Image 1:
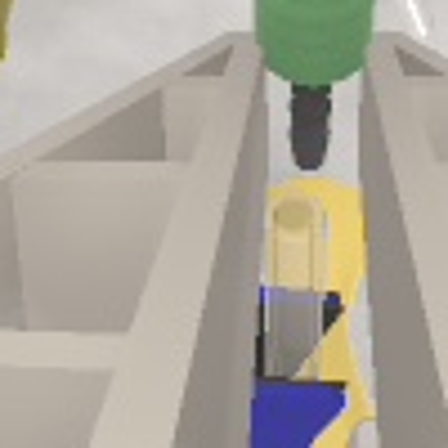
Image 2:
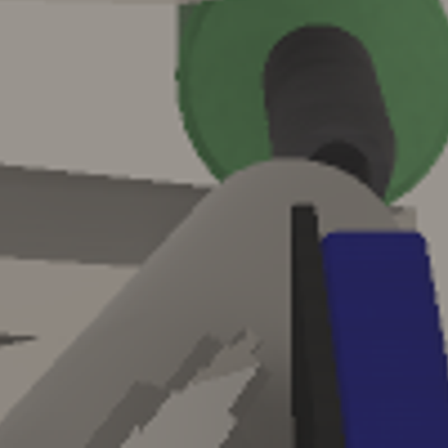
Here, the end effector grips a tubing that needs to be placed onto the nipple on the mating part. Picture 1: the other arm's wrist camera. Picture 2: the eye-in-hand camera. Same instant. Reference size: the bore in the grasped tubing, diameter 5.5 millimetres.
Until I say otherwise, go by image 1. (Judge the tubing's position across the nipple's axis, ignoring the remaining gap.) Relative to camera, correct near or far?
Far
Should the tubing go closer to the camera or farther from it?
Farther
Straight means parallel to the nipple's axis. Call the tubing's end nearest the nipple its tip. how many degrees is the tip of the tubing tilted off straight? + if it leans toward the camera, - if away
-9°
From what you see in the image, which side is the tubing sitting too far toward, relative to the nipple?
The left
